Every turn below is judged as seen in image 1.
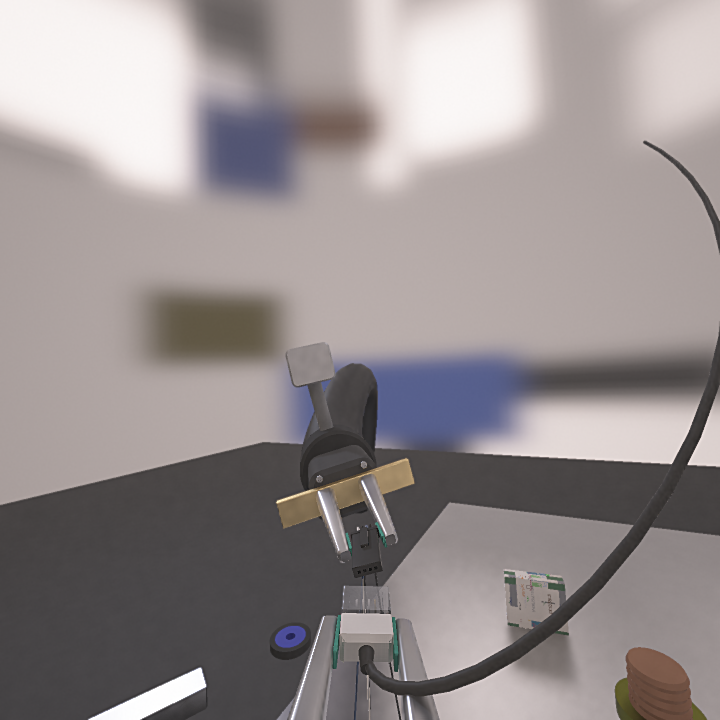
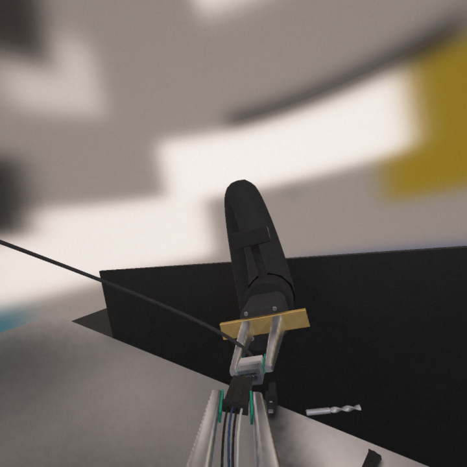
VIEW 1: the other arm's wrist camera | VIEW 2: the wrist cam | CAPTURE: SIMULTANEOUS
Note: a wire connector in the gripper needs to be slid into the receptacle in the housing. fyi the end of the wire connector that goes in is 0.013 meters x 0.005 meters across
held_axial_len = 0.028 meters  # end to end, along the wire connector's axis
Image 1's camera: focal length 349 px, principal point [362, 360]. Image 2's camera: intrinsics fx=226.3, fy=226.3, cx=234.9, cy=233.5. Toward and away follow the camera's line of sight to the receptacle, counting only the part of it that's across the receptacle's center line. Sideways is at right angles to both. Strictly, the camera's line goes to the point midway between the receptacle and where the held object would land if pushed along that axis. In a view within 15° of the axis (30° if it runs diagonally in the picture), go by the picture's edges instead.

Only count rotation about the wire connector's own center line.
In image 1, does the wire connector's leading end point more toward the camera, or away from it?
Toward
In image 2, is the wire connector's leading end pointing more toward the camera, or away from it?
Away
